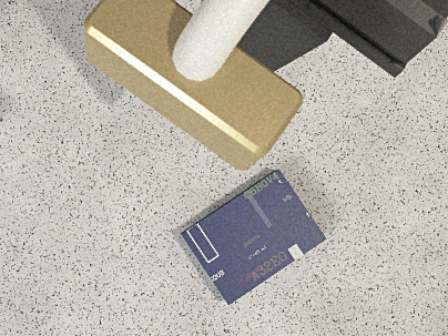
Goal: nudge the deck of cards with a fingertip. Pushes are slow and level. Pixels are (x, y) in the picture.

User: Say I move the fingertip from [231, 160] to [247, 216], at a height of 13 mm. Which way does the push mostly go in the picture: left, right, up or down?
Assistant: down

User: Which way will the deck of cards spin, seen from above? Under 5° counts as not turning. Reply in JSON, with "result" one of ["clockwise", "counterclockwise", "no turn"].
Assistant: {"result": "no turn"}
